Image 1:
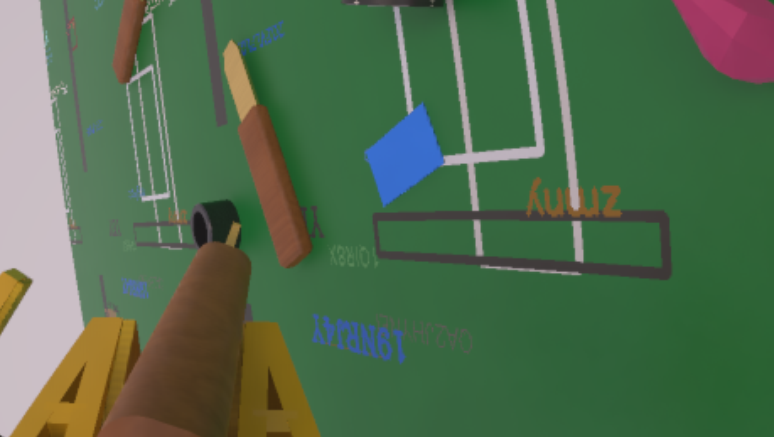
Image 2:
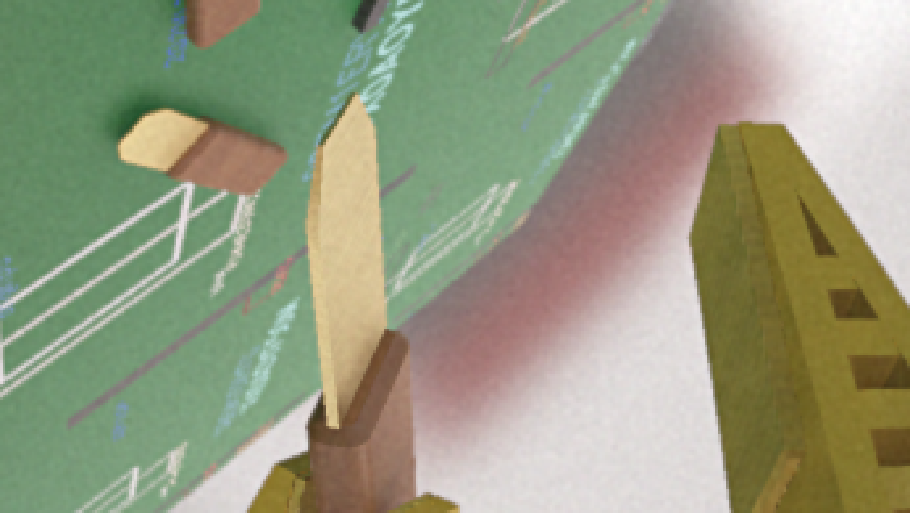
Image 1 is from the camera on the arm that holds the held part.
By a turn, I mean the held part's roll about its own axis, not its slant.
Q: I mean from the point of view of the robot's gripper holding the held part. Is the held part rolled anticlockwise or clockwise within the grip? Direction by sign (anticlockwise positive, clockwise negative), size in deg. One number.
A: -18
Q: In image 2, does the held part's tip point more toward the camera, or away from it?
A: Toward
